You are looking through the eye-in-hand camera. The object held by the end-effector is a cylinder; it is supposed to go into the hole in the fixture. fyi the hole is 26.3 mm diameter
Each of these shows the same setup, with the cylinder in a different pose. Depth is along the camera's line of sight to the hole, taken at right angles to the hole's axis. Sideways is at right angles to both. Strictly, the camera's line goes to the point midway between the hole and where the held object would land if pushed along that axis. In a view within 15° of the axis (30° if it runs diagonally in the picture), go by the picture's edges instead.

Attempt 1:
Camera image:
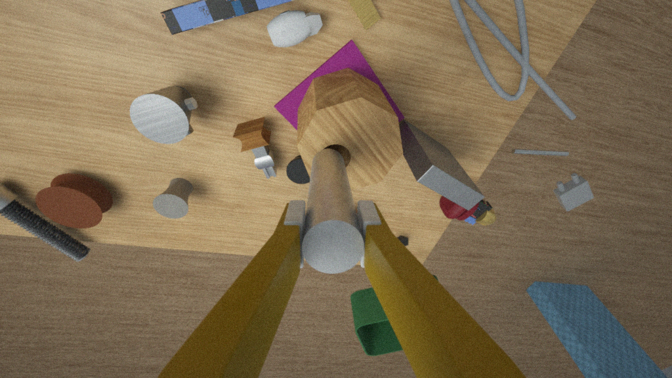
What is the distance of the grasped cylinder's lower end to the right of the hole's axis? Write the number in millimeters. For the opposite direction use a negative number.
-5.9
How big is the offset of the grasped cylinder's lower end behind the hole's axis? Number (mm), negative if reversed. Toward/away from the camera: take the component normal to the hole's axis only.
-1.7
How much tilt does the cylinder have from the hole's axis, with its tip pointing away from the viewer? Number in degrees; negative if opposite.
17

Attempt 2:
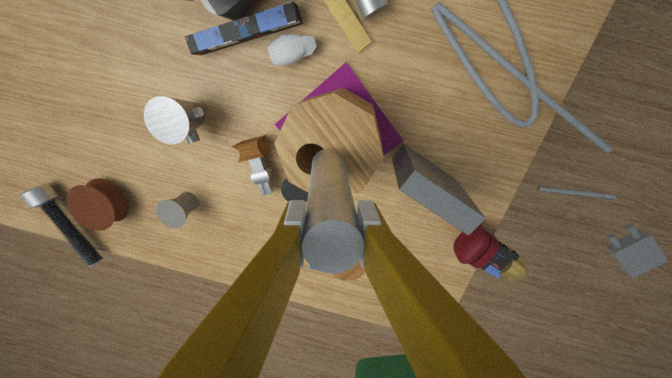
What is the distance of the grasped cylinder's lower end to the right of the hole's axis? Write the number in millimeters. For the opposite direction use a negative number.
13.2
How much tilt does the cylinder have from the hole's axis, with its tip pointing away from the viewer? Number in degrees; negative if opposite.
5

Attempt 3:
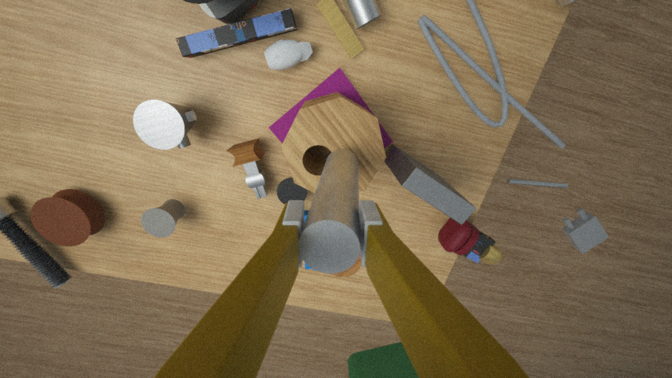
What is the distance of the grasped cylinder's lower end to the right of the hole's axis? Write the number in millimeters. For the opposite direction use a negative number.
19.0

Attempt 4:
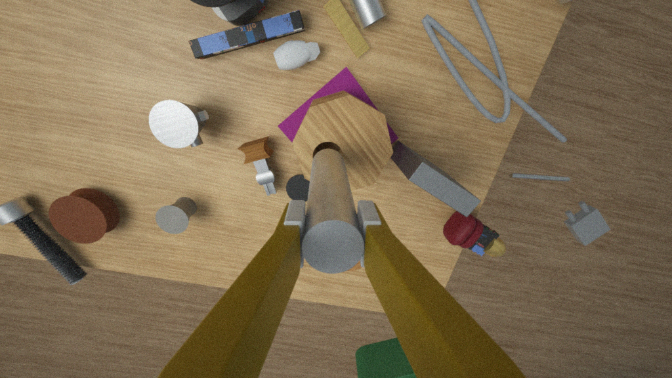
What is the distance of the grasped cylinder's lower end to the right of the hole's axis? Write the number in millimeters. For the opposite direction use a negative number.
0.0
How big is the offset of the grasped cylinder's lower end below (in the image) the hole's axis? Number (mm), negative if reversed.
0.0
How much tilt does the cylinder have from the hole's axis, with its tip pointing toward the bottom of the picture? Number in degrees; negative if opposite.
0

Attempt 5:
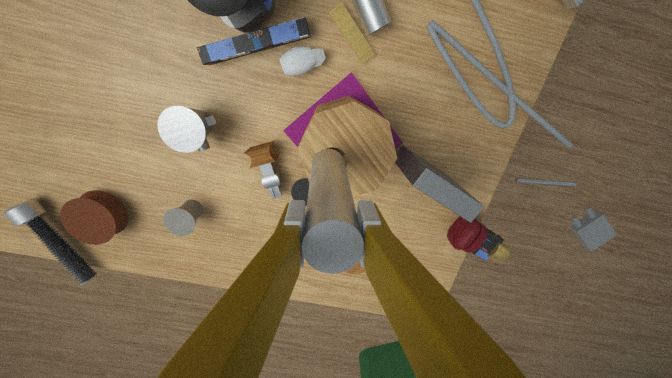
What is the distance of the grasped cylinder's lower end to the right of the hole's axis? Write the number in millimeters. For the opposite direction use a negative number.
-3.5
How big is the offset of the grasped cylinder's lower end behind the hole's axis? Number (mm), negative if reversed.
-5.3
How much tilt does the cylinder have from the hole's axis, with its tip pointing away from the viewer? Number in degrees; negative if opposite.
0

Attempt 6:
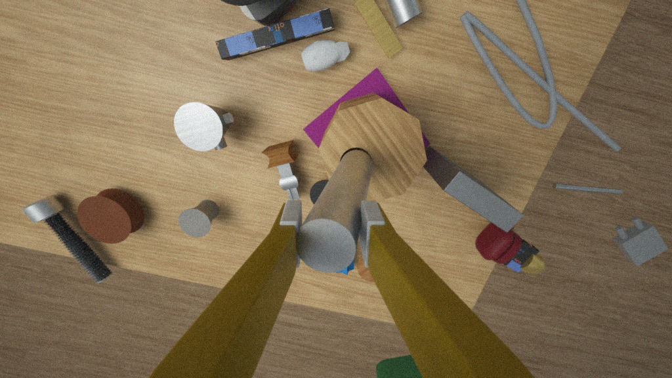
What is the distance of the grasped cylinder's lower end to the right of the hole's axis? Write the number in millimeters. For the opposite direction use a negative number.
0.2
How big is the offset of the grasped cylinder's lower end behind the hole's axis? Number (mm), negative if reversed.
-0.2
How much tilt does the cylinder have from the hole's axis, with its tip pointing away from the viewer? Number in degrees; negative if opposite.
1

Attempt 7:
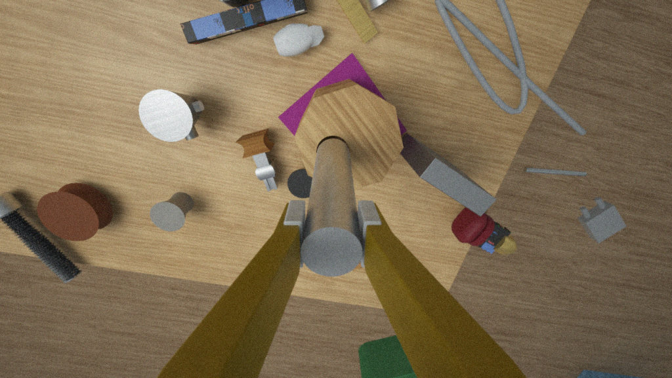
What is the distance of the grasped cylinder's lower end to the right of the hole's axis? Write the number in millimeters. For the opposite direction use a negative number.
0.1
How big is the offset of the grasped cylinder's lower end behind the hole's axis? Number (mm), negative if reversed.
-0.1
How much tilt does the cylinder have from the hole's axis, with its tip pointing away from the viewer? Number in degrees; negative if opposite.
-3
